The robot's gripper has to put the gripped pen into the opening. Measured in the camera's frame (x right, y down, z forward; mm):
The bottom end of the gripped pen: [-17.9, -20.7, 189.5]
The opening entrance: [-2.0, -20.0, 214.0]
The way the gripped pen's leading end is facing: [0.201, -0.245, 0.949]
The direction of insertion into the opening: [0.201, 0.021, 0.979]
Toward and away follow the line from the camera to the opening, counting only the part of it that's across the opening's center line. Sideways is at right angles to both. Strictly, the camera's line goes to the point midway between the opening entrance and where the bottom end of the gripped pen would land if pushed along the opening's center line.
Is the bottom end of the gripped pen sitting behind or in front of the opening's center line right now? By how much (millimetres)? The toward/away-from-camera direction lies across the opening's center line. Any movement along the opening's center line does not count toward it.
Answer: Behind, 10 mm
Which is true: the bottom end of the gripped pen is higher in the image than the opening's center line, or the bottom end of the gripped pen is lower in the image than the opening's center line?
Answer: Lower
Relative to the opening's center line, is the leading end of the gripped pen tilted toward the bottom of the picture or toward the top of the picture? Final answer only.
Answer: Up
